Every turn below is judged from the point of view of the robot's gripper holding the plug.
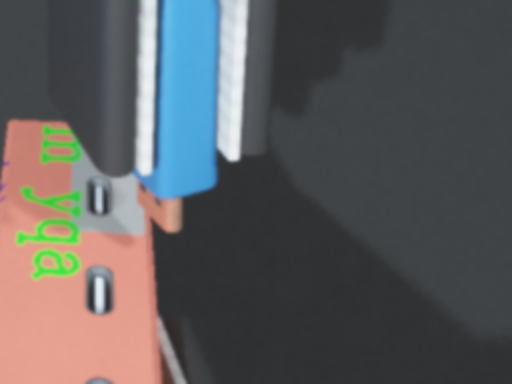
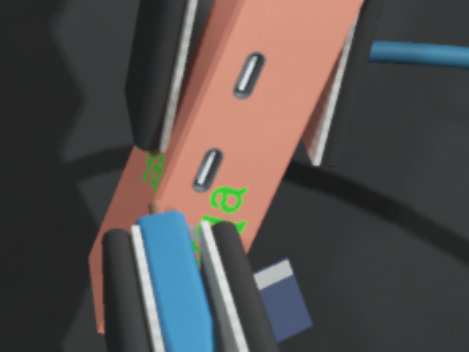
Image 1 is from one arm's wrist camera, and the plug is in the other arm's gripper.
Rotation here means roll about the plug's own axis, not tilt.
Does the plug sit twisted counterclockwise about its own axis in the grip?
Yes
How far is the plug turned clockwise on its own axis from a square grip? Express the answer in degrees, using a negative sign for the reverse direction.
-8
